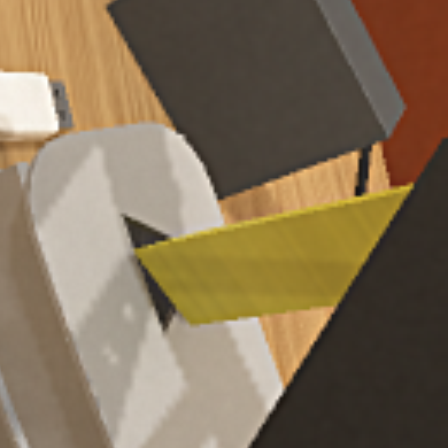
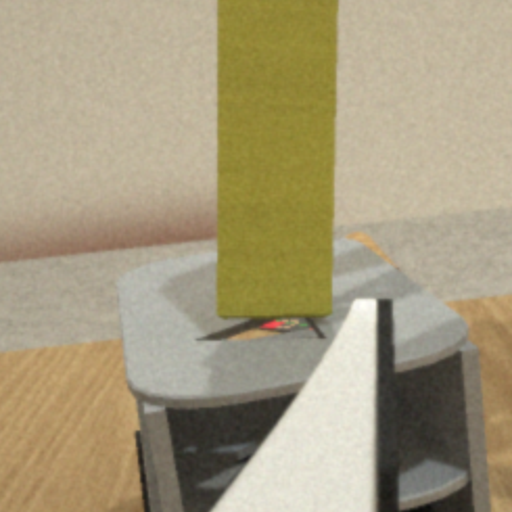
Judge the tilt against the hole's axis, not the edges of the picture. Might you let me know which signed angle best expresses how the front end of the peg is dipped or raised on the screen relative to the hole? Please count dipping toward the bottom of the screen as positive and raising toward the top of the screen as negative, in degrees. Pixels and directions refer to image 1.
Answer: -5.3°

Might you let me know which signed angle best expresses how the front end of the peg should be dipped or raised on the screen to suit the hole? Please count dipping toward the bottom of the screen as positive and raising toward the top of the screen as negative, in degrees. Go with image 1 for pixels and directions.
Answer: +5.3°

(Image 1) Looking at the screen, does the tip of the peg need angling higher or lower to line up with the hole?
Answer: Lower

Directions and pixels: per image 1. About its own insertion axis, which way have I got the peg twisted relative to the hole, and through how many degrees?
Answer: Counterclockwise, through 28.5 degrees.

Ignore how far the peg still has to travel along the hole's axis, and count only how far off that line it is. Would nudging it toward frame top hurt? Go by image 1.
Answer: No

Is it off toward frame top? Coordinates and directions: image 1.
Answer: No

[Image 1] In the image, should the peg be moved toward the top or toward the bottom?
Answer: Top

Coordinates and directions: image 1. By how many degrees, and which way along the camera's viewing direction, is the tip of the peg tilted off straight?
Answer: 9.0° away from the camera

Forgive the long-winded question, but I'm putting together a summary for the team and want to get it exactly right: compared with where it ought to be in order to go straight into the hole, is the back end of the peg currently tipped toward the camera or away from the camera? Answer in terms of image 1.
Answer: Toward
